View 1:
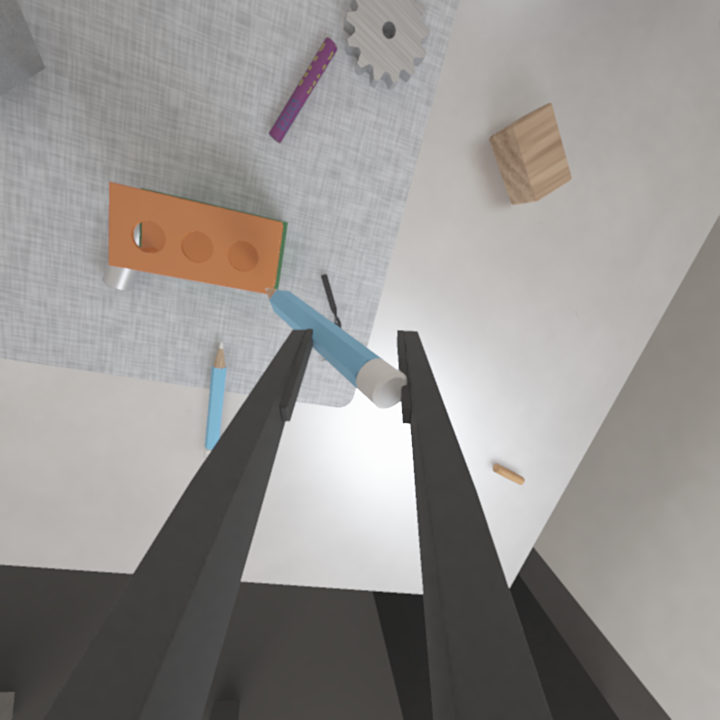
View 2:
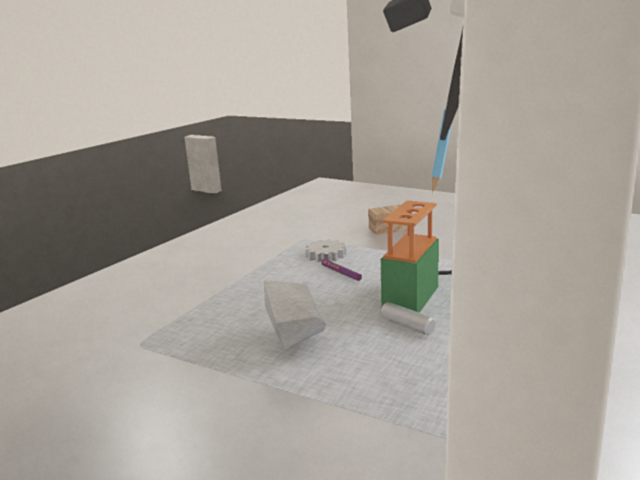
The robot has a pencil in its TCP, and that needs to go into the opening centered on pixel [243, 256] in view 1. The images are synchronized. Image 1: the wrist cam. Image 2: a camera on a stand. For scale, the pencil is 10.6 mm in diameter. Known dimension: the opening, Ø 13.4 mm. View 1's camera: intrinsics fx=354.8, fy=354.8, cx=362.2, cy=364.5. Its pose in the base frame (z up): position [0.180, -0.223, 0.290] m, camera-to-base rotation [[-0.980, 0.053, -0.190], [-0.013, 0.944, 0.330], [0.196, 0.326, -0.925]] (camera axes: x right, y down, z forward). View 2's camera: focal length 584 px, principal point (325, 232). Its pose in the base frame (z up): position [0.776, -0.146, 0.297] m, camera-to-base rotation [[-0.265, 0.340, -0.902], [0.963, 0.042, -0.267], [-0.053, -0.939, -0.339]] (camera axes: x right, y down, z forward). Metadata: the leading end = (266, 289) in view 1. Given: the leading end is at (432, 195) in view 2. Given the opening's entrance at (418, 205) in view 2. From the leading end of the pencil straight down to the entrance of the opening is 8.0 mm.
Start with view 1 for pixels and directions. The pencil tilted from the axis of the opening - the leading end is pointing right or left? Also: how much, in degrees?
left, 19.9 degrees
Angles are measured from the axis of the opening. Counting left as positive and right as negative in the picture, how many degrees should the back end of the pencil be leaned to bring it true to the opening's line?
19.9°
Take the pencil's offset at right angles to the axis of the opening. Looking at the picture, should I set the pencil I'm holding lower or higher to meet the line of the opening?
higher
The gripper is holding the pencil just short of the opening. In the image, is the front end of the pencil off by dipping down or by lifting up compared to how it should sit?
up
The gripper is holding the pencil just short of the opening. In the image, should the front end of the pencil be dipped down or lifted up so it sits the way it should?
down
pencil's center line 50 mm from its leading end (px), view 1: (312, 326)
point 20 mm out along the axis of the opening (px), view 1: (237, 258)
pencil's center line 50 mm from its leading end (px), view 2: (441, 147)
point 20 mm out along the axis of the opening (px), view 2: (418, 186)
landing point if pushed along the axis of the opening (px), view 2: (432, 203)
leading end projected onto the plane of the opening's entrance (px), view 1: (267, 286)
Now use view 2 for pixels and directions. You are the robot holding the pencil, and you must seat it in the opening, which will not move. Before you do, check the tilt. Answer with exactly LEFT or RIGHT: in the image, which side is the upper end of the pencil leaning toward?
RIGHT
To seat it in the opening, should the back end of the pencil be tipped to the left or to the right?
left
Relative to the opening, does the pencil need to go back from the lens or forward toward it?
Forward toward the lens, 8.3 mm.
